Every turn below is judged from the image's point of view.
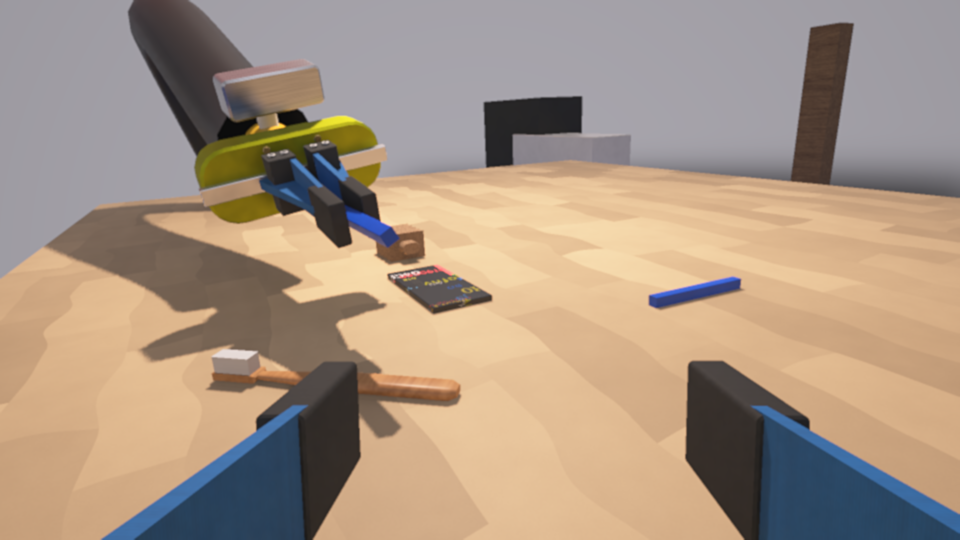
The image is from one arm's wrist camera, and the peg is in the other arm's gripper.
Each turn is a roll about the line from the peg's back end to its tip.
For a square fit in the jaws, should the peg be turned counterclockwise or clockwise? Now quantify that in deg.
clockwise, 20.1°

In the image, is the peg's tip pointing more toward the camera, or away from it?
toward
